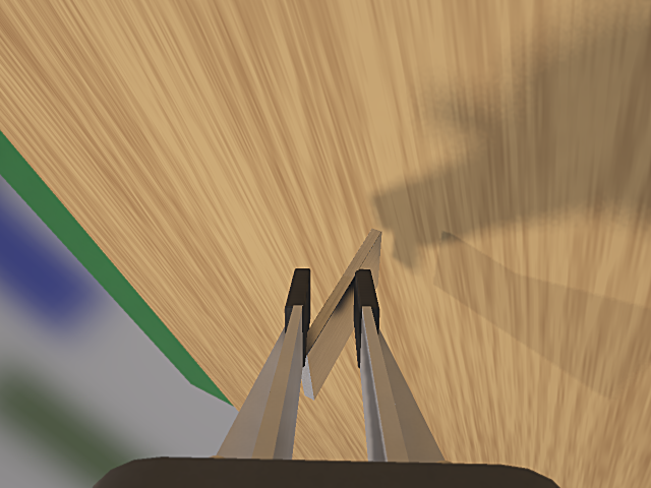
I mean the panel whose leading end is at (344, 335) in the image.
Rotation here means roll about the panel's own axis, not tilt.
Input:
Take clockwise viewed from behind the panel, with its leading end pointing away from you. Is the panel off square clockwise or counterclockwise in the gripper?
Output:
clockwise
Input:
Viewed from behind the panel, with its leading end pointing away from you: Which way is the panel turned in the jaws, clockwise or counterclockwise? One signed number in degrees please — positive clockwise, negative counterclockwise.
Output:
27
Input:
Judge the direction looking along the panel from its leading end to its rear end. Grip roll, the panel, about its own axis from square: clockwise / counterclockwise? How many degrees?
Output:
counterclockwise, 27°
